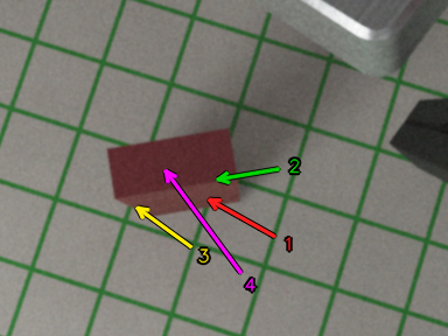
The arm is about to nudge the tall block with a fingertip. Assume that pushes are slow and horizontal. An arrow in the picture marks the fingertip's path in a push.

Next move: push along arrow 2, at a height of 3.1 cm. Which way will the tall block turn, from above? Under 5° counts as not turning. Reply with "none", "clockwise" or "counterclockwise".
none
